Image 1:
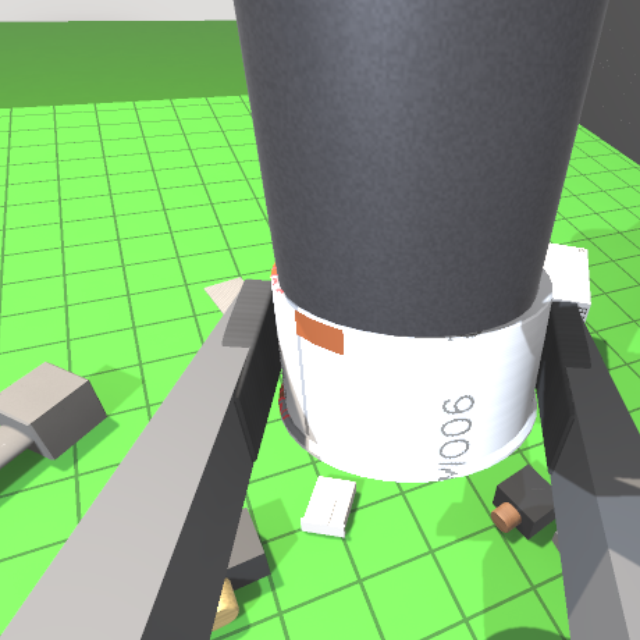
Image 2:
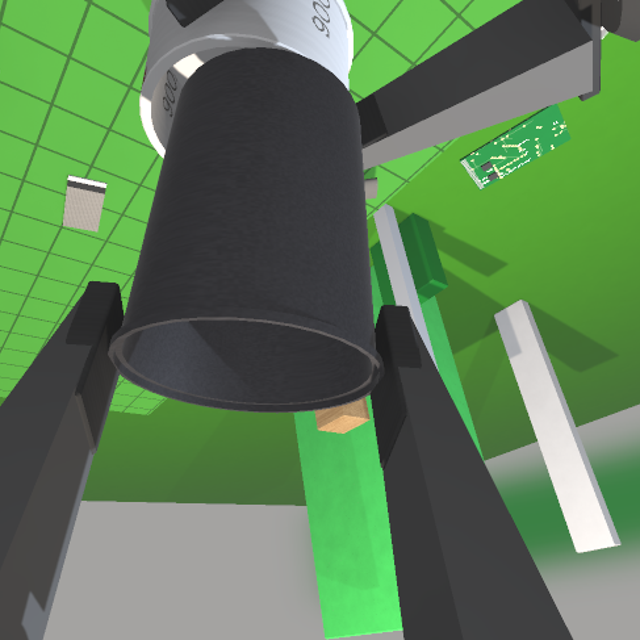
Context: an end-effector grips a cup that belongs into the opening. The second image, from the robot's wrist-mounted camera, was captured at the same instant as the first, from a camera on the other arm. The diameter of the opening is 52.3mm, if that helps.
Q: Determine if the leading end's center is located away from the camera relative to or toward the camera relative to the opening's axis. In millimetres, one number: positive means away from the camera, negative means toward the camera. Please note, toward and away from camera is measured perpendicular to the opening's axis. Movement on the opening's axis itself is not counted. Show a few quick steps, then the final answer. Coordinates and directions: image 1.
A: Image 1: leading end at [410, 274], opening at [415, 269]
Image 2: leading end at [269, 130], opening at [245, 130]
Let g be the gap along the axis, d the offset away from image 1's camera, and s the offset to the right in image 1
s ≈ -1.0 mm
In image 1 it looks -1.1 mm out along the axis: 0.92 g + 0.39 d = -1.1
In image 2 it looks 6.4 mm across the axis (right is positive): -0.8 d - 0.6 s = 6.4
Solving: g = 1.9 mm, d = -7.3 mm
So: -7.3

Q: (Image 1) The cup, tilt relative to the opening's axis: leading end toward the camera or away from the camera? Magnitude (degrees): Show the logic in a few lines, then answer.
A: Leading end at [410, 274]
30 mm back along its center line: [418, 107]
If it were straight, that would be at [416, 108]
The difference has a component of 0.4 px away from the camera
At about 0.98 px/mm, that's 0.4 / 0.98 = 0.4 mm
Its rear end leans asin(0.4 / 30) = 1° that way, so its leading end points toward the camera
So: 1 degree toward

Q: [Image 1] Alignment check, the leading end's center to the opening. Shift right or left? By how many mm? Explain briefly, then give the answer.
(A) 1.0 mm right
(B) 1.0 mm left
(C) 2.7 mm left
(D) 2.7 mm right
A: Leading end at [410, 274], opening at [415, 269]
Gap along the axis ≈ 1.9 mm
Pushed straight in, it lands at [410, 283]
Its miss has a component of 5.0 px left
Scale that way ≈ 4.89 px/mm
Offset = 5.0 / 4.89 = 1.0 mm
So: A
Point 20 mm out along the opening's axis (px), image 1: [420, 171]
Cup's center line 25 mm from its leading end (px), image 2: [262, 204]
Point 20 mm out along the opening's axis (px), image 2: [240, 188]
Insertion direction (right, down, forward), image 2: [0.03, -0.93, 0.35]
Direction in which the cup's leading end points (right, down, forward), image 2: [0.04, -0.93, 0.36]
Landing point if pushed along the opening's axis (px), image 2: [269, 124]
